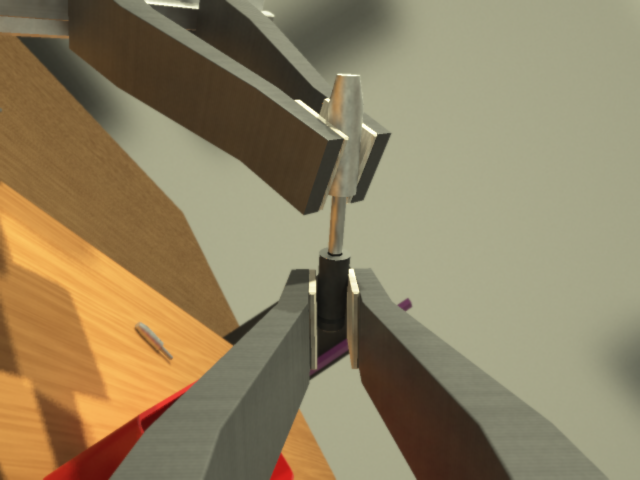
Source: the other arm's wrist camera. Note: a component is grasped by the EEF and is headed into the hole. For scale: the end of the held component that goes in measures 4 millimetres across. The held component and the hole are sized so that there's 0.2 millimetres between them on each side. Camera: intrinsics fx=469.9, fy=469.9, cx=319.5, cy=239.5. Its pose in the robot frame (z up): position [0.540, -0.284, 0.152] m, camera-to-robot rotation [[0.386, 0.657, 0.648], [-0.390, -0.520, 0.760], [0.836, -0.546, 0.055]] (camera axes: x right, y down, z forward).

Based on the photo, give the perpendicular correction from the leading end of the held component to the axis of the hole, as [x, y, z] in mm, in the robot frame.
[0.0, 0.0, 0.0]
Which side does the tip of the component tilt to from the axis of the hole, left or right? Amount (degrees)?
0°
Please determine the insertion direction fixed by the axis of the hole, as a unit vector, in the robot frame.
[0.83, -0.17, -0.53]
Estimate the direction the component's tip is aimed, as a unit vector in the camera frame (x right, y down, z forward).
[-0.06, 0.92, 0.38]
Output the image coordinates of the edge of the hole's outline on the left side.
[327, 253]
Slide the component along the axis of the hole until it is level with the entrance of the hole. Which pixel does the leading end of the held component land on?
[335, 253]
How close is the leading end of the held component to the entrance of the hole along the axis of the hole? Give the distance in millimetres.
0 mm
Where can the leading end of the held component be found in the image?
[335, 253]
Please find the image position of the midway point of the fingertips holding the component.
[347, 173]
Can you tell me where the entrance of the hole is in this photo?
[335, 253]
